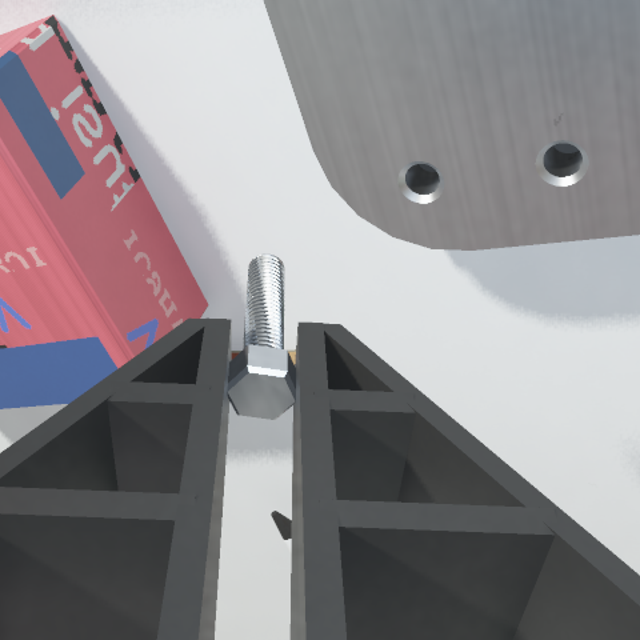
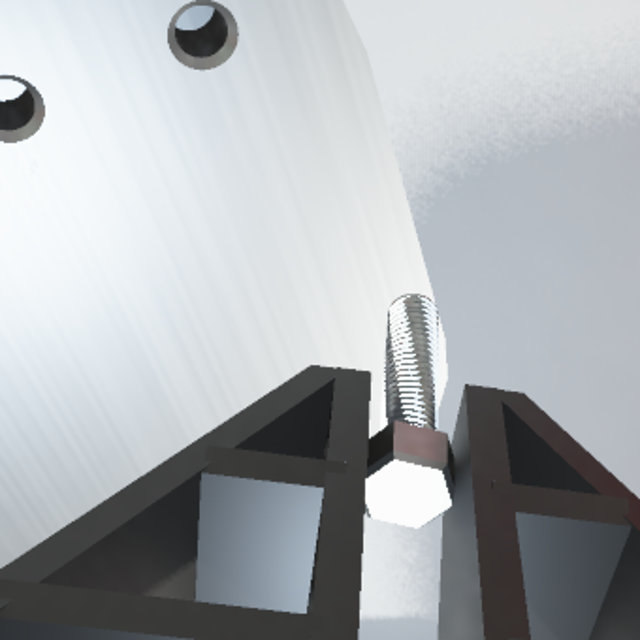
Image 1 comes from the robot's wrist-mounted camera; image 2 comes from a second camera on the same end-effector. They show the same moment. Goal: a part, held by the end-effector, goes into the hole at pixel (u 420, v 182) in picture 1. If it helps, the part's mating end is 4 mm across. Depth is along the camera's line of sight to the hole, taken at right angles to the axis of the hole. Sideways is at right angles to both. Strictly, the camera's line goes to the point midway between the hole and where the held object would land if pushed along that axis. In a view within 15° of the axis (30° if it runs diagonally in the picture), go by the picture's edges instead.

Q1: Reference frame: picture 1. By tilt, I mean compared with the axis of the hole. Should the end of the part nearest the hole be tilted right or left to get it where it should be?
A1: right

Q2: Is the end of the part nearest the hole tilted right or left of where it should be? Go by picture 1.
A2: left

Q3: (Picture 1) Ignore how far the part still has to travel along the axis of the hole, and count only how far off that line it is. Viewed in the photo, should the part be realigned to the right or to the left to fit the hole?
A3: Right

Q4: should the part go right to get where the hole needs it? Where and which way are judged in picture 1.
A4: yes

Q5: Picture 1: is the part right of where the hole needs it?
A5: no

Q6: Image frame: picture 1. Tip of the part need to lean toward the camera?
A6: Yes

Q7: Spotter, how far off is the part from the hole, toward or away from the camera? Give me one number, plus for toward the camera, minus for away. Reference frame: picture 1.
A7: +4.0 mm

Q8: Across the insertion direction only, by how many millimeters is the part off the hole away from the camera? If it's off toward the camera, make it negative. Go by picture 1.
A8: -4.0 mm
